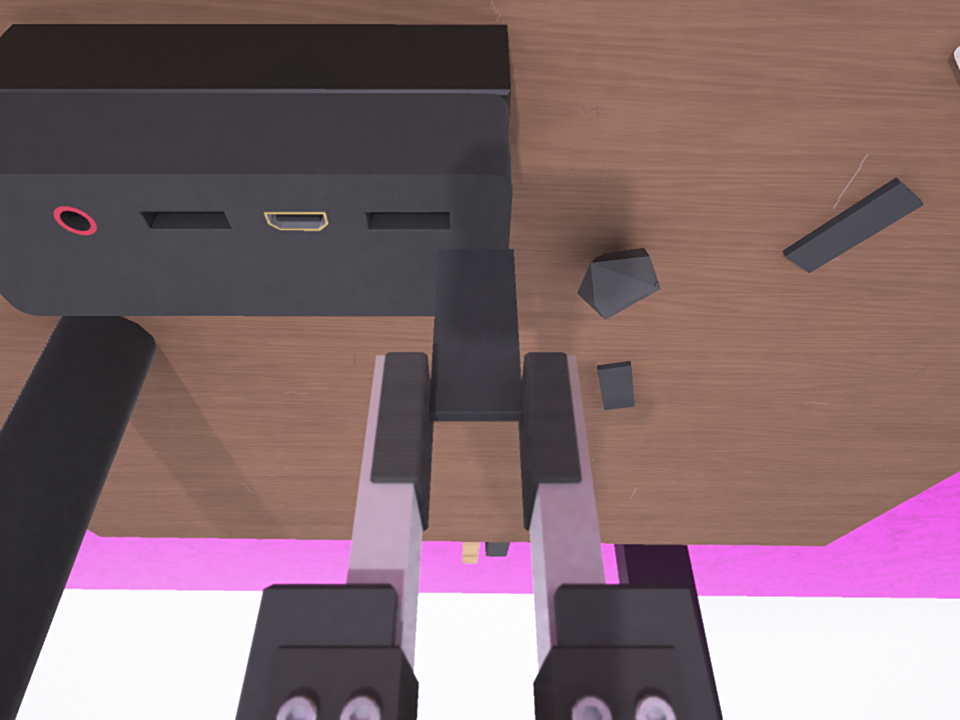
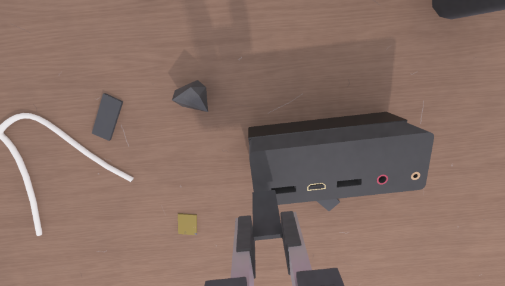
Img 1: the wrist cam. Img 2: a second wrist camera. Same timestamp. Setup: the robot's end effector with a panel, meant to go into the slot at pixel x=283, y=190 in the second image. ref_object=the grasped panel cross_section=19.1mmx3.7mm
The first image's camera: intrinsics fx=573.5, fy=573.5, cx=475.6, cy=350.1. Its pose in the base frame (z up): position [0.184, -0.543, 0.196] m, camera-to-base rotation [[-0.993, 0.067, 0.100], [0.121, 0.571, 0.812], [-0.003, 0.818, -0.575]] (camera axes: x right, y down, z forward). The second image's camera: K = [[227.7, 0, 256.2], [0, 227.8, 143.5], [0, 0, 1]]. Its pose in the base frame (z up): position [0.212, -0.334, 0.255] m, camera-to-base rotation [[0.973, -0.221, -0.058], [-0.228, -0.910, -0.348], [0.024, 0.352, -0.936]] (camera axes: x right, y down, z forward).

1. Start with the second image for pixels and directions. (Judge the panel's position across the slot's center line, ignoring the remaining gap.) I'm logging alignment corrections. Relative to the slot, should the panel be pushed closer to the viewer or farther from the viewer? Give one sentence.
It should be pushed farther from the viewer.

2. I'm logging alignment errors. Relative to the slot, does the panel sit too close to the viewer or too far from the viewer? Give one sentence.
It sits too close to the viewer.

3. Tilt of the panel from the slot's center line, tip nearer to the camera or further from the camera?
nearer

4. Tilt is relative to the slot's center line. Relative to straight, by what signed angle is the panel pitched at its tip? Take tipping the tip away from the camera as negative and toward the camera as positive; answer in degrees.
+2°

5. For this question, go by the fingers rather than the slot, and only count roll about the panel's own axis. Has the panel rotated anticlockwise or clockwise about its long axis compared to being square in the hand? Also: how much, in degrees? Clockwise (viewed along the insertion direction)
0 deg

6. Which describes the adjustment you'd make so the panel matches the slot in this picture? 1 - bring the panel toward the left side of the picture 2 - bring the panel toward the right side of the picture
2

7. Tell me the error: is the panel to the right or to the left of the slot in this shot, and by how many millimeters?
To the left, 17.0 millimeters
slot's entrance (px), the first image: (408, 221)
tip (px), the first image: (476, 254)
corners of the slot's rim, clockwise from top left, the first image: (365, 212), (449, 212), (450, 230), (368, 230)
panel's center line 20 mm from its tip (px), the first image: (476, 312)
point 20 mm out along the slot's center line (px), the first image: (402, 279)
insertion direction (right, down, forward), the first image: [0.00, -0.82, 0.58]
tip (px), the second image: (263, 192)
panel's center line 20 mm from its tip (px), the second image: (265, 208)
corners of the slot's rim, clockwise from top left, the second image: (271, 188), (295, 185), (296, 191), (271, 194)
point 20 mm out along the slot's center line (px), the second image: (287, 203)
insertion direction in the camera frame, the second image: [-0.02, -0.35, 0.94]
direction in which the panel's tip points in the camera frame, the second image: [-0.03, -0.39, 0.92]
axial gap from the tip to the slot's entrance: 7.4 mm
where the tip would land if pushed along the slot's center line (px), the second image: (263, 188)
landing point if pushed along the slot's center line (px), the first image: (476, 233)
